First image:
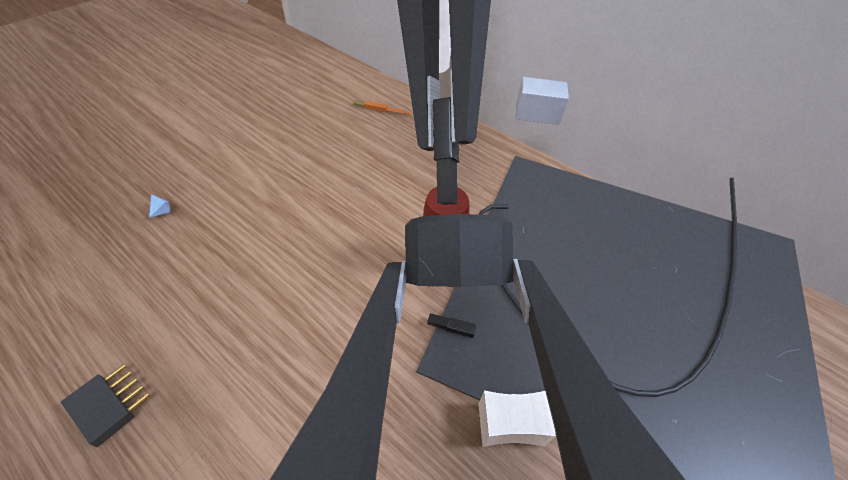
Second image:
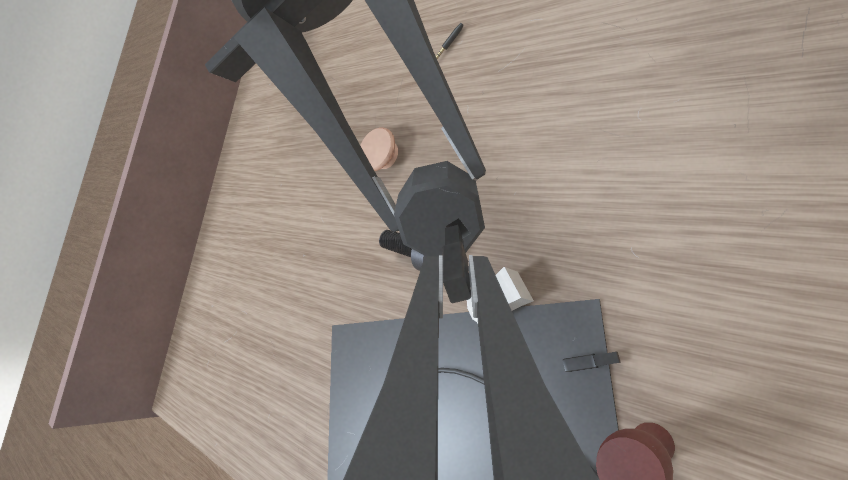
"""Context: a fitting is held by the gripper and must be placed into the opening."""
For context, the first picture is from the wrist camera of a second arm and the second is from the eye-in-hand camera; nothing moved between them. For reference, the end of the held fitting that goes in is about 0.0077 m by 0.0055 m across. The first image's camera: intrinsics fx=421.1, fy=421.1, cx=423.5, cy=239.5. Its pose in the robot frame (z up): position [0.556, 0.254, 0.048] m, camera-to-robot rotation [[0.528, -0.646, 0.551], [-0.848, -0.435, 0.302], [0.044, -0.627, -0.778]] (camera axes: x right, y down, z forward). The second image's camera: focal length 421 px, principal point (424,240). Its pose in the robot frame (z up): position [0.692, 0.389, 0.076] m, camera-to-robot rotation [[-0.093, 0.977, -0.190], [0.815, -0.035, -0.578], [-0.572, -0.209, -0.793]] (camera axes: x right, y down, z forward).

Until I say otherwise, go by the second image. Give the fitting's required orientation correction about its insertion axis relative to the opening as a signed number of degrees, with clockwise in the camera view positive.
-18°
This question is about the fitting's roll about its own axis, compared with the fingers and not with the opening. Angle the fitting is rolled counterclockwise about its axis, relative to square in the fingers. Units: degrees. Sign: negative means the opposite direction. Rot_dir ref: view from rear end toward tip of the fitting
16
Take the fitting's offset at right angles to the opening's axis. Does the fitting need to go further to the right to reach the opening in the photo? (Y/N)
Y
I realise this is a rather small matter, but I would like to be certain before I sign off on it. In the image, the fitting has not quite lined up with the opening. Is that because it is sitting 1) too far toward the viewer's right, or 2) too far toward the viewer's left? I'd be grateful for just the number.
2
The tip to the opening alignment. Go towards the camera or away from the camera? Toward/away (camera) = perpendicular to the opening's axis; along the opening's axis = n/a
away
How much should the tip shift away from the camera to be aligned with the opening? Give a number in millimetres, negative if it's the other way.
1.4
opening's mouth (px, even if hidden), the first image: (445,219)
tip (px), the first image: (447,203)
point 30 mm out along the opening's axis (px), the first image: (444,141)
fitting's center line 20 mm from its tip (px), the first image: (446,150)
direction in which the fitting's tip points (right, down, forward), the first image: [0.02, 1.00, -0.02]
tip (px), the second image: (454,234)
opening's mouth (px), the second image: (458,229)
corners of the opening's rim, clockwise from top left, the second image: (445,226), (458,218), (470,233), (457,241)
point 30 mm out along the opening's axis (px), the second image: (461,269)
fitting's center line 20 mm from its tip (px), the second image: (455,260)
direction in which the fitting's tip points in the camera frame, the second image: [0.04, -0.49, 0.87]
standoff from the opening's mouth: 5.8 mm
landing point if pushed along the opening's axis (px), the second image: (453,227)
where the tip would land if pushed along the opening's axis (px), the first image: (447,219)
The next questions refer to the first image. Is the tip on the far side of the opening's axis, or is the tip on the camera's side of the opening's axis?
camera's side
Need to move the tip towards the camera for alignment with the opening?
no
